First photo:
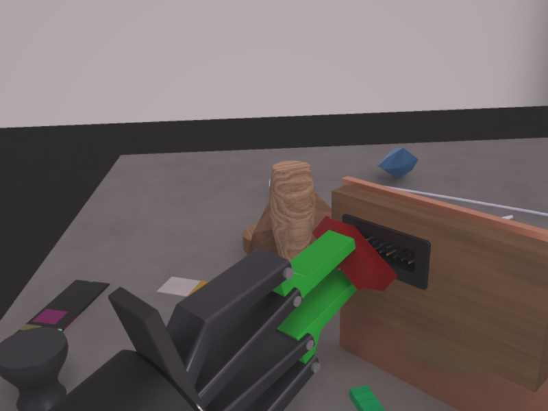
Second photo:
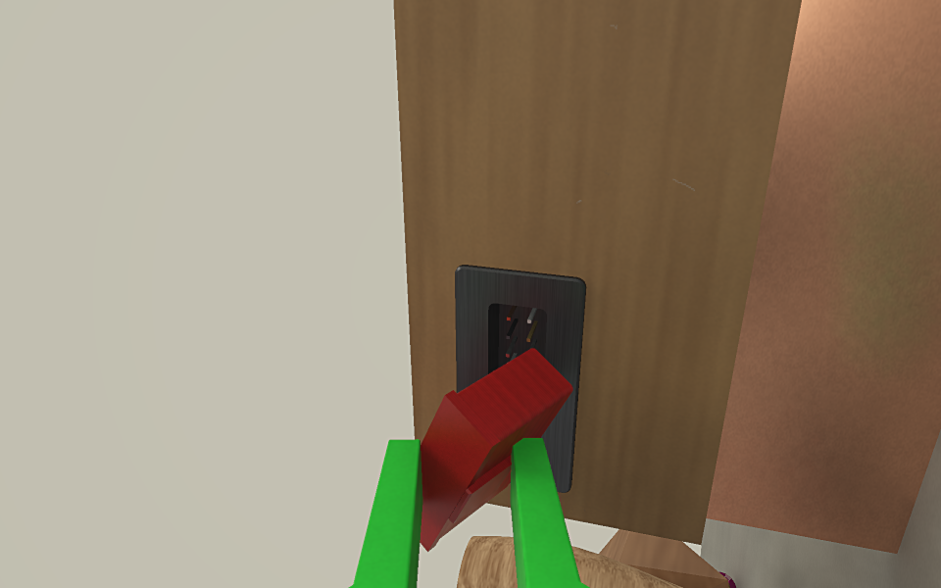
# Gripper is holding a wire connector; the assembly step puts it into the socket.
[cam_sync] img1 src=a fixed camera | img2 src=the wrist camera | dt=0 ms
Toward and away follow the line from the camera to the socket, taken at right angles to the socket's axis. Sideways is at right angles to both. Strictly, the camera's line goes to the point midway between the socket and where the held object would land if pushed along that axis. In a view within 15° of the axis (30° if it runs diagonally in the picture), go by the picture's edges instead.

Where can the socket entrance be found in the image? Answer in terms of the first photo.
[381, 250]

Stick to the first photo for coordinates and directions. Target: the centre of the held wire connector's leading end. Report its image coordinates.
[367, 257]

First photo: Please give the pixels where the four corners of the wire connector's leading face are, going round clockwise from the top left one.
[353, 224], [398, 275], [383, 292], [339, 240]

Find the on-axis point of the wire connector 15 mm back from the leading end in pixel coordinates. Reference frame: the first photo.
[350, 253]

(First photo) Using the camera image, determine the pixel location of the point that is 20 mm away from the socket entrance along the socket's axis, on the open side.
[356, 264]

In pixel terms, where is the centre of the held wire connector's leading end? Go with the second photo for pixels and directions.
[518, 422]

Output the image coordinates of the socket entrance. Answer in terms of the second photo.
[515, 387]

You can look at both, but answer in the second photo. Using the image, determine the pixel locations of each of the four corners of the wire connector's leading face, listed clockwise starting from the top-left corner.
[533, 345], [575, 387], [506, 488], [472, 450]

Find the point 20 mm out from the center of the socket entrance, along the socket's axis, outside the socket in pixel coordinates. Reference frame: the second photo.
[490, 447]

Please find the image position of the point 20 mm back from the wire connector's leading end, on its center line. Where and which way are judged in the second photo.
[446, 472]

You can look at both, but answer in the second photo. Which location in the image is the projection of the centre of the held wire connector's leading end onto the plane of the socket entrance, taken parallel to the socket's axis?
[525, 403]

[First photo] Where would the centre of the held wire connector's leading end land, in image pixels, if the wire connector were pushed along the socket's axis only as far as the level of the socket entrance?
[375, 252]

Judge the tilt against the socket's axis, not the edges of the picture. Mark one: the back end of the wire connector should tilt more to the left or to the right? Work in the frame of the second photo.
right

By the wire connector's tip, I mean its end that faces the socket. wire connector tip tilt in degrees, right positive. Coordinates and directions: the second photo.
26

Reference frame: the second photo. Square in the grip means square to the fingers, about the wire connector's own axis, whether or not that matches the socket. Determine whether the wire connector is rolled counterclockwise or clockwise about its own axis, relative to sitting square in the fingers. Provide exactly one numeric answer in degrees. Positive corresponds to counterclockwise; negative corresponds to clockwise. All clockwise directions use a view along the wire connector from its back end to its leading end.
-25

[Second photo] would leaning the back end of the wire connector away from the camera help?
no

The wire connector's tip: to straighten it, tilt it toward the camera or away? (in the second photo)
Away, by 9°.

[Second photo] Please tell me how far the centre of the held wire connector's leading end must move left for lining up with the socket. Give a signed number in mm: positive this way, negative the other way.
3

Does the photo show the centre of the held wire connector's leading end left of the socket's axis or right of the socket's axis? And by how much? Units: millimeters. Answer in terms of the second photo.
right, 3 mm

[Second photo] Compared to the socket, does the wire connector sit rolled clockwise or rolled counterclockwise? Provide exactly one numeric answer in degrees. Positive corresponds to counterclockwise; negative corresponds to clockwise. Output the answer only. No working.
-26

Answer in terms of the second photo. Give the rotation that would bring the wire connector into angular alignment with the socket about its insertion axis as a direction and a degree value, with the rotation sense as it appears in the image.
anticlockwise 26 deg

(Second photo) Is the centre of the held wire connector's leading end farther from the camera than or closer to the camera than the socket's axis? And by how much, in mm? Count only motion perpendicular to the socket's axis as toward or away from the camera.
farther, 3 mm

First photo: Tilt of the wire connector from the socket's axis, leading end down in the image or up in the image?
down

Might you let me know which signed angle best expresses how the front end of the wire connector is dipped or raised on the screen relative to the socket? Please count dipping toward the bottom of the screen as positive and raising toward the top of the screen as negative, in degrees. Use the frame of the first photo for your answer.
+21°
